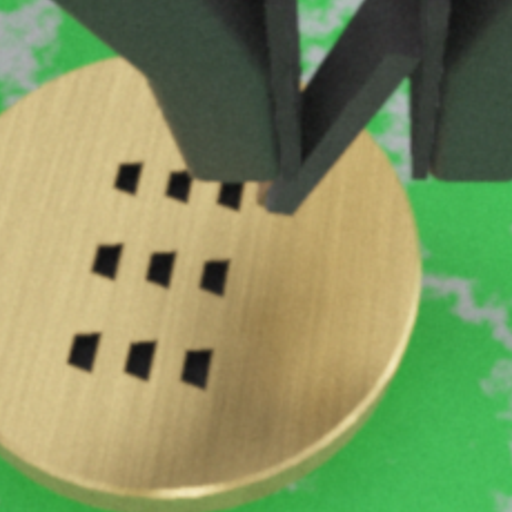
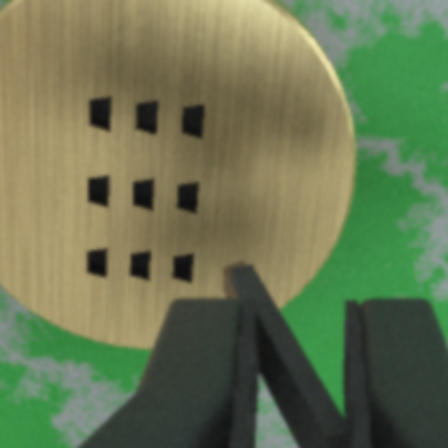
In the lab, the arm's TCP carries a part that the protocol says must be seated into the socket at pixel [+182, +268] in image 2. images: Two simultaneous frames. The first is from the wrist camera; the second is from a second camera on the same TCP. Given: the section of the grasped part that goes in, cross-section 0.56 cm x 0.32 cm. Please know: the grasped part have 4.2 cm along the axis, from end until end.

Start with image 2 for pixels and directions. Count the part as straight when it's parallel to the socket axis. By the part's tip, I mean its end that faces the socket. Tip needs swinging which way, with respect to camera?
Away from the camera.

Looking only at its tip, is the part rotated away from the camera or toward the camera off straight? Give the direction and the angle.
Toward the camera, 5.7°

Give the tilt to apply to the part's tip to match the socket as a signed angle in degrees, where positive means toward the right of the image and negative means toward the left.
+14.3°

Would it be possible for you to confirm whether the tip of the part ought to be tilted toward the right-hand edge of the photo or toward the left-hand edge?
It ought to be tilted toward the right-hand edge.

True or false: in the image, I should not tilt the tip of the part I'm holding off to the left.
True

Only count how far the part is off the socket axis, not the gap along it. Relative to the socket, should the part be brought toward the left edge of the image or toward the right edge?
It should be brought toward the left edge.

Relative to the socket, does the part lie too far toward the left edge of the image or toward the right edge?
It lies too far toward the right edge.

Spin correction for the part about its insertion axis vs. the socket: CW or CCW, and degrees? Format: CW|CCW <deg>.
CW 6.9

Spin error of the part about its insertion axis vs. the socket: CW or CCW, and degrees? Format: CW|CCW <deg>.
CCW 6.9

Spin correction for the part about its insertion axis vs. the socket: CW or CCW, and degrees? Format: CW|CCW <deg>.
CW 6.9

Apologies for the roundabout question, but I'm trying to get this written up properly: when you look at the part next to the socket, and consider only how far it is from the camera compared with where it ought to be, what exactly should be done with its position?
Move it farther from the camera
